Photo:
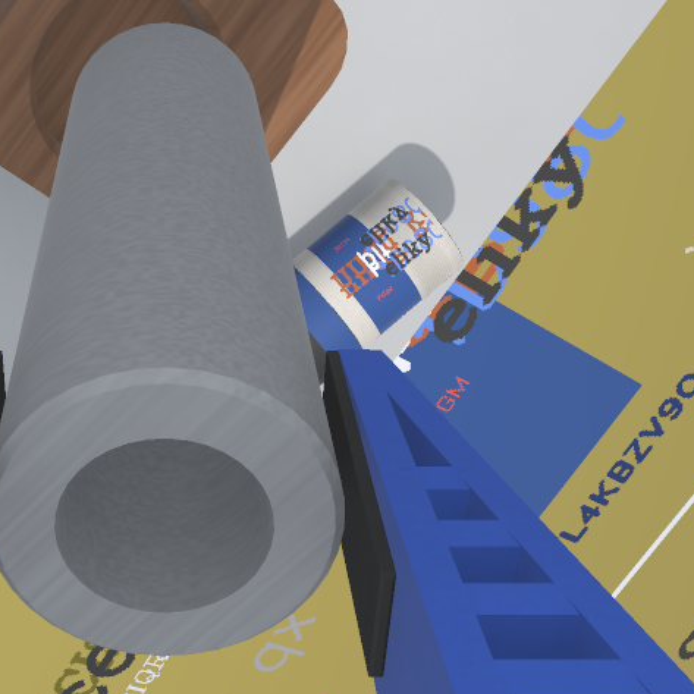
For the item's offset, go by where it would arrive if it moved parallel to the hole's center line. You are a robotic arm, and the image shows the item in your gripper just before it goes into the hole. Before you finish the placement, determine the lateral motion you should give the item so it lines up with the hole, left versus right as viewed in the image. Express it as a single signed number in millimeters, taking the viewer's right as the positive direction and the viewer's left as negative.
-1 mm
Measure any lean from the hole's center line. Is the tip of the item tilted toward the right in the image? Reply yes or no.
yes
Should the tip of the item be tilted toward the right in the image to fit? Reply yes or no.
no
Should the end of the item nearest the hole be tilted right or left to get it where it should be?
left
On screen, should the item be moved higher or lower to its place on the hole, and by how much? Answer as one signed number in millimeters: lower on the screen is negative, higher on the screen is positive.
+2 mm
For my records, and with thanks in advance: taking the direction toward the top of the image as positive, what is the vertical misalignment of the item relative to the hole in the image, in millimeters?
-2 mm
